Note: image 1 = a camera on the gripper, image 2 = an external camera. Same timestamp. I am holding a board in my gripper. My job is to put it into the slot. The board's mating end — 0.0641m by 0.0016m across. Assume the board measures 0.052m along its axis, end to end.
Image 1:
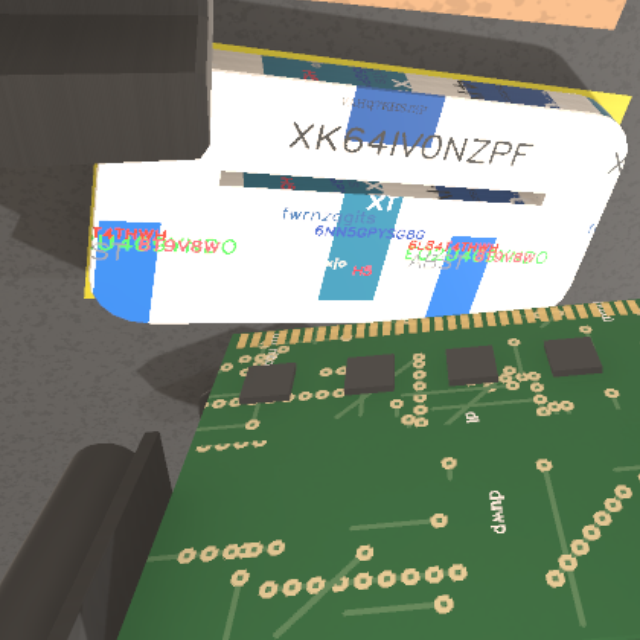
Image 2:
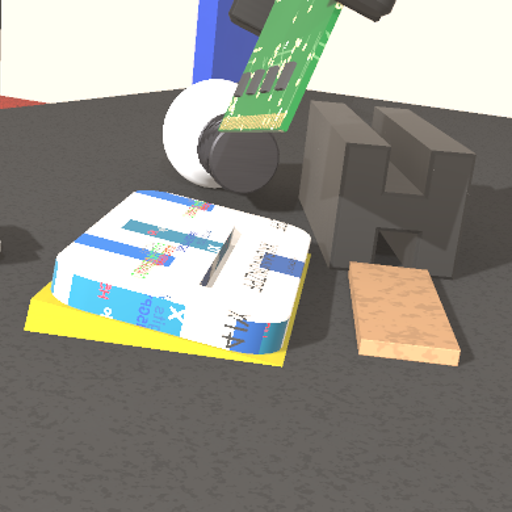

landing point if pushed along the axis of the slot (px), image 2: [219, 252]
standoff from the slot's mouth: 32.6 mm

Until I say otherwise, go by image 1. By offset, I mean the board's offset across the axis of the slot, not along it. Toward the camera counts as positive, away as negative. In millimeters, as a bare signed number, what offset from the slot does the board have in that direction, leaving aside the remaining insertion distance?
-1.3

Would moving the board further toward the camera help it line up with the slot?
Yes
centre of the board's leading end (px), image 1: [438, 319]
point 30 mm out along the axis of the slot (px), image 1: [435, 300]
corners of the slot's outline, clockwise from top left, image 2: [235, 225], [245, 228], [211, 288], [198, 284]
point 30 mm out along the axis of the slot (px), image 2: [251, 142]
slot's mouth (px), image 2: [224, 253]
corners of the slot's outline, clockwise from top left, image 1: [221, 170], [546, 193], [541, 205], [218, 185]

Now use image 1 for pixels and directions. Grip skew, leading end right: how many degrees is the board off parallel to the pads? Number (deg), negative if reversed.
0

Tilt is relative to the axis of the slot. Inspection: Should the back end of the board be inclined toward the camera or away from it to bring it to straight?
The back end should be inclined 16° away from the camera.
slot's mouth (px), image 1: [395, 189]
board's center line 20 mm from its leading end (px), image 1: [446, 409]
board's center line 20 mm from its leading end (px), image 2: [280, 58]

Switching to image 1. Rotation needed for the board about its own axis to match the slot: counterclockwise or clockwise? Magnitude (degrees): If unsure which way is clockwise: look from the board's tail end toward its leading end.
18° clockwise
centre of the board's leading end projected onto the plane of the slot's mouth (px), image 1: [393, 195]
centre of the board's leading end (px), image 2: [247, 131]

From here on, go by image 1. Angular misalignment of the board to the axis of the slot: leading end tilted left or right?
right

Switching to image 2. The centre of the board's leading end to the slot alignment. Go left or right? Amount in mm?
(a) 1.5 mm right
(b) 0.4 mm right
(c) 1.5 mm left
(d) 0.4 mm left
a

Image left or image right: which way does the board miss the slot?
Image left
